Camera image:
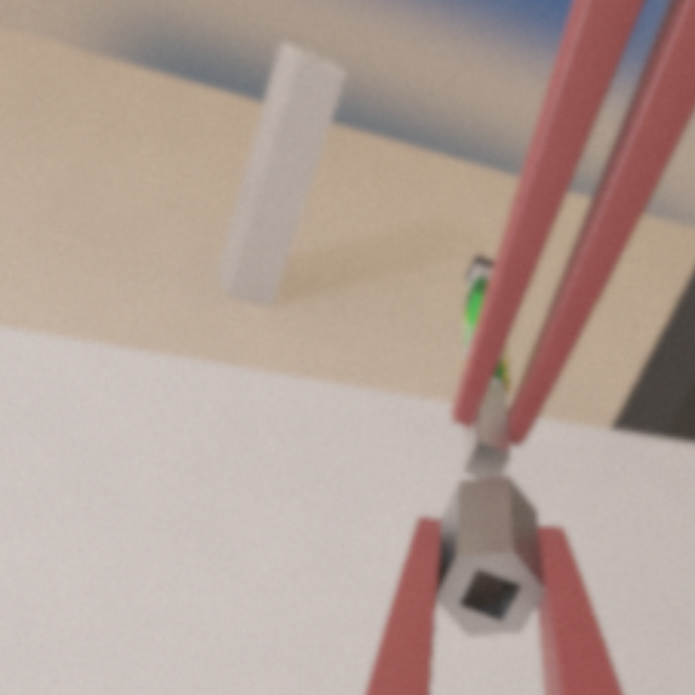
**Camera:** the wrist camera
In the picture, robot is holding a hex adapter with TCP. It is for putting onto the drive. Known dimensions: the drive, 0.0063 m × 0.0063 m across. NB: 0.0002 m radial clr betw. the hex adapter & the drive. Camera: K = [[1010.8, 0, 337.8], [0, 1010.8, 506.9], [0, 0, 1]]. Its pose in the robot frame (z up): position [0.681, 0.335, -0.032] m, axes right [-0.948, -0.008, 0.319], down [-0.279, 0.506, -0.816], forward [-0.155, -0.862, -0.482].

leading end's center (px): [488, 514]
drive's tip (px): [487, 463]
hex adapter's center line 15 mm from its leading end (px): [489, 563]
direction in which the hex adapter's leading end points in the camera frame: [0.12, -0.47, 0.87]
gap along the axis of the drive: 13.6 mm
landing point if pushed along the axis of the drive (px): [487, 475]
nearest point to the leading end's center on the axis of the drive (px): [487, 500]
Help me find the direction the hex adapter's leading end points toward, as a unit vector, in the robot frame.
[-0.12, -0.99, 0.00]
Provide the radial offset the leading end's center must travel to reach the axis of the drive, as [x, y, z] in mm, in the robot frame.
[1.0, -0.1, 2.1]
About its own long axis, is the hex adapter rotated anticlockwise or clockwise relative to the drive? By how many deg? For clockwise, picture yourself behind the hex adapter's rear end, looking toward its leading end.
0°
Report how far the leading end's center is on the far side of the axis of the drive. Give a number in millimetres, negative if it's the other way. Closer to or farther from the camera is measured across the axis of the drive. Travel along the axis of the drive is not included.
2.4
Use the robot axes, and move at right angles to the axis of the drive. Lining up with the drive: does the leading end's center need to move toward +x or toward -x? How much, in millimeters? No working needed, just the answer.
+x, 1.0 mm
